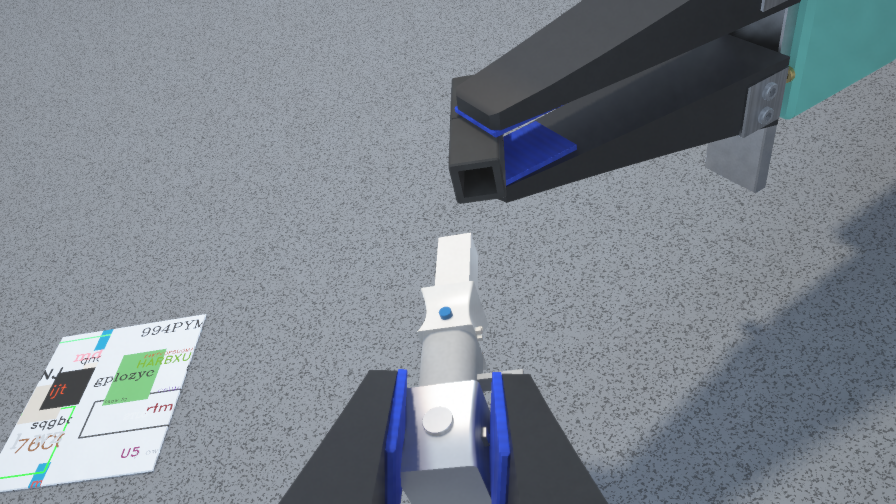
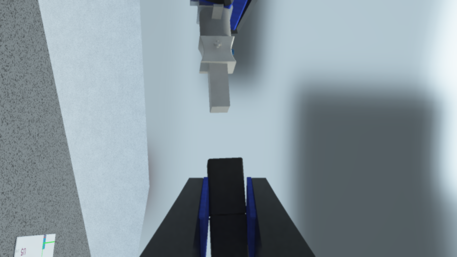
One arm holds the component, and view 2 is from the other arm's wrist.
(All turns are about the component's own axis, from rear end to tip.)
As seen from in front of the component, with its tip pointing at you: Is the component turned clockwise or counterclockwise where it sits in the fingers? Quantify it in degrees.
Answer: Clockwise, 15.3 degrees
